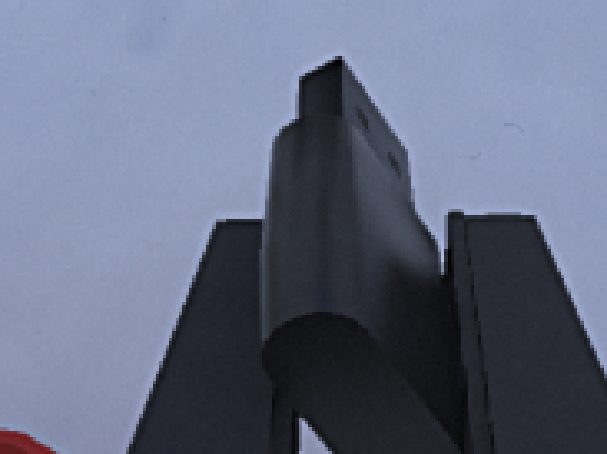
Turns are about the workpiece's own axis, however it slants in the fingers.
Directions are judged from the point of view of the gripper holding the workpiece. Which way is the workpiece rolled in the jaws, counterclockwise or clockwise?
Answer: Counterclockwise
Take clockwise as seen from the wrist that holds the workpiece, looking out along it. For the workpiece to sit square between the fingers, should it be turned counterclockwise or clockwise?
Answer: Clockwise
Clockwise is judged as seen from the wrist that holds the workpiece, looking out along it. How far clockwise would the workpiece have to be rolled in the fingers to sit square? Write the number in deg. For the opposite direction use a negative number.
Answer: 30
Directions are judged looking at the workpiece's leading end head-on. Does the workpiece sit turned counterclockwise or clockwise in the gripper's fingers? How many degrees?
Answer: 30° clockwise
